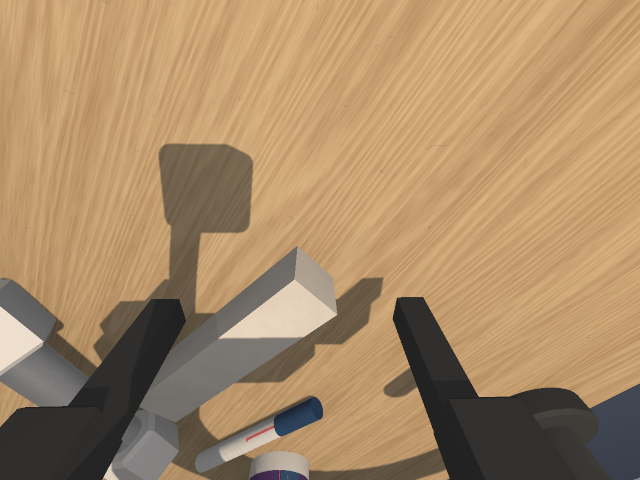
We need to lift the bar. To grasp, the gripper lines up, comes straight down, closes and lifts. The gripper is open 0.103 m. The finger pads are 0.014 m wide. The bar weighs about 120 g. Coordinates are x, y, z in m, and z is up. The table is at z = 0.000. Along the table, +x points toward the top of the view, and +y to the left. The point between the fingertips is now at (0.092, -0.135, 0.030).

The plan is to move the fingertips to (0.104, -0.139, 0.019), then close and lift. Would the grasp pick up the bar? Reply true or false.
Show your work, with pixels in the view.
Open fingertips: (194, 274) and (398, 273)
Their height above the table: 0.019 m
Way in: clear.
The fingers overlap it by 0.012 m from their tips.
They meet a corner or a slope.
That's too steep for friction to hold.
Answer: false
